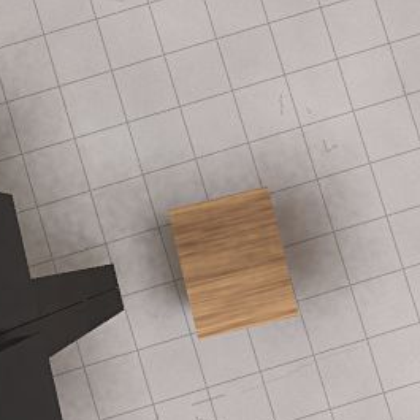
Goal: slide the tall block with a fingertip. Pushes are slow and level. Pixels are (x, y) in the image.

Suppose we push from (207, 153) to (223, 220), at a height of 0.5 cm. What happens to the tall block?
It slides along with almost no turn.
